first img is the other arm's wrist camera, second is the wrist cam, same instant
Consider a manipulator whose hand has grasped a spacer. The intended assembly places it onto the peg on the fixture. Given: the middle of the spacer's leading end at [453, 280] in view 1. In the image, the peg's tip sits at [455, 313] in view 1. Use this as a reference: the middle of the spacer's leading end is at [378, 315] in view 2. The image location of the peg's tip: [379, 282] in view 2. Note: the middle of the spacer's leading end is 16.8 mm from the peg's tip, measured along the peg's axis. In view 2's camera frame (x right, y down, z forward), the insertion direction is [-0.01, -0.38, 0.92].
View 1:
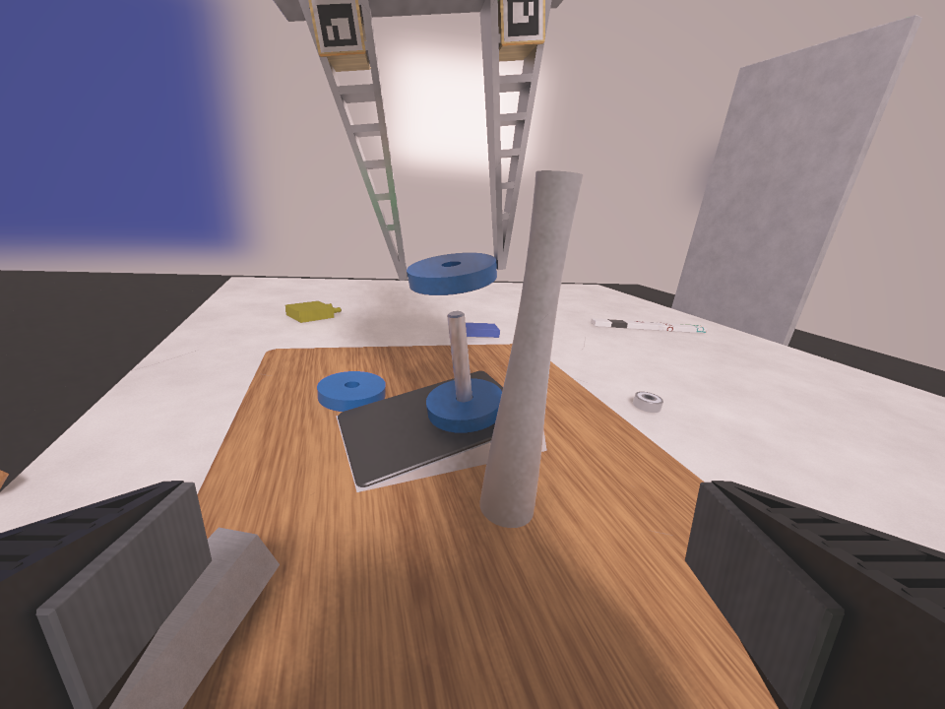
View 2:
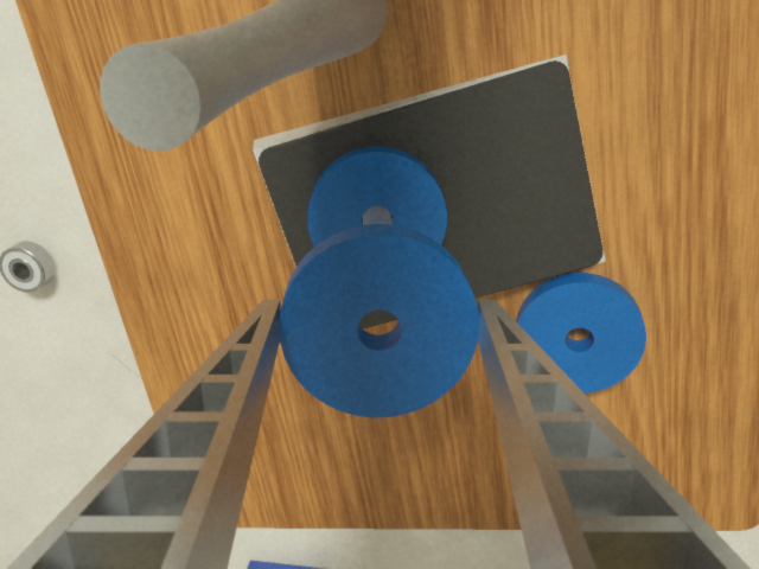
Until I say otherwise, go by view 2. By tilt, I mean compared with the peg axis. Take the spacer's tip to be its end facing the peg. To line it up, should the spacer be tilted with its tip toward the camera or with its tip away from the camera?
Tilt it 2° with its tip toward the camera.
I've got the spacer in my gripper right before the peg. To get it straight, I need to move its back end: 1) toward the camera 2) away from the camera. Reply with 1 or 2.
2
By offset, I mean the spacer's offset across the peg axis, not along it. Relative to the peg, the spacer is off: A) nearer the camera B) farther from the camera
B
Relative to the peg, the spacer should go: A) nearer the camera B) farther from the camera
A
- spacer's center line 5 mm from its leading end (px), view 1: [451, 270]
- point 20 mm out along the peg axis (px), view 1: [451, 275]
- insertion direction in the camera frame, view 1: [0.09, 0.90, 0.43]
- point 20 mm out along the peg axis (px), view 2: [380, 315]
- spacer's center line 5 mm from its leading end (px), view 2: [379, 324]
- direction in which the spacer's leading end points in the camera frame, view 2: [-0.04, -0.35, 0.94]
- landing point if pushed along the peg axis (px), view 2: [377, 287]
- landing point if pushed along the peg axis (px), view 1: [456, 312]
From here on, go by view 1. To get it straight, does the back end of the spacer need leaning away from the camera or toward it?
Away from the camera
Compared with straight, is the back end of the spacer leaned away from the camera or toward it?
Toward the camera
